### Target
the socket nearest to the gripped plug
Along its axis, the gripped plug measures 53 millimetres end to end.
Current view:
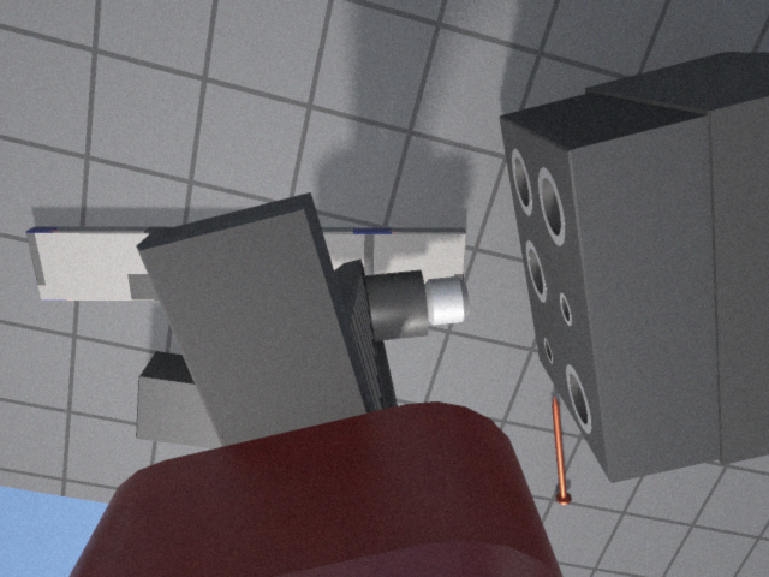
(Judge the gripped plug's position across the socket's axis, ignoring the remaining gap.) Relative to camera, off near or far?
Near

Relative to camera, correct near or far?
Far

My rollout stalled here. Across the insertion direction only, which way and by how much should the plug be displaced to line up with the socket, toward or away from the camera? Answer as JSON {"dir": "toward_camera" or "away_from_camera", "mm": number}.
{"dir": "away_from_camera", "mm": 4}

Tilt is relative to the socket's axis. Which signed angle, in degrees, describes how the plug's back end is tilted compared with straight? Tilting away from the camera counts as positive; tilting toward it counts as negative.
-4°

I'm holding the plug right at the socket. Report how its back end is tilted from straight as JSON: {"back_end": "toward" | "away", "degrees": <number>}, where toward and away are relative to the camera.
{"back_end": "toward", "degrees": 4}

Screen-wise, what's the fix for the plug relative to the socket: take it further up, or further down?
Take it further up on the screen.

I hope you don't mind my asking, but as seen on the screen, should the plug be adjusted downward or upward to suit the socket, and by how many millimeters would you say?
Upward, 3 mm

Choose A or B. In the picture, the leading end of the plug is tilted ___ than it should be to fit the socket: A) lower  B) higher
A

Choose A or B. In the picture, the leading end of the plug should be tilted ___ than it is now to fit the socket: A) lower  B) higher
B
